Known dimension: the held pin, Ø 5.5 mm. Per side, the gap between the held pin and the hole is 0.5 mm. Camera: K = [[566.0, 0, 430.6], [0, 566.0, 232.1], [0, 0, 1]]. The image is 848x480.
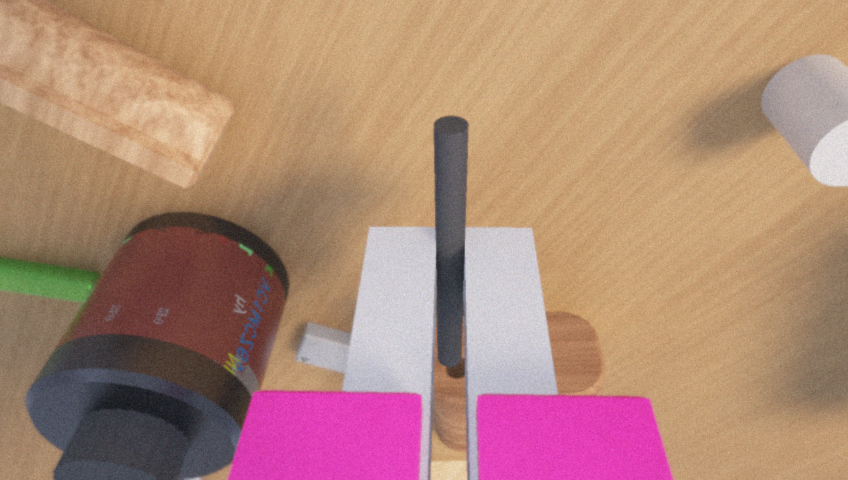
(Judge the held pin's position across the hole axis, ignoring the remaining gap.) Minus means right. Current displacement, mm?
1.6 mm
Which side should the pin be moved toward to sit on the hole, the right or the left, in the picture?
right
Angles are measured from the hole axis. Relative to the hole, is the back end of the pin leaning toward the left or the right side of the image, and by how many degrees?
Toward the right side, 6 degrees
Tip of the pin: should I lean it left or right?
Right.
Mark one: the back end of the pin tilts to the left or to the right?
right
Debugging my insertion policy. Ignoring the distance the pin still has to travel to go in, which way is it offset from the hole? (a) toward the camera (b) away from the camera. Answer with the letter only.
a
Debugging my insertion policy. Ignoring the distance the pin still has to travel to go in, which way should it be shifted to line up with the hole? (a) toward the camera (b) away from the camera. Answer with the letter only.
b
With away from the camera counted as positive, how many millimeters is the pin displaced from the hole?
-8.6 mm
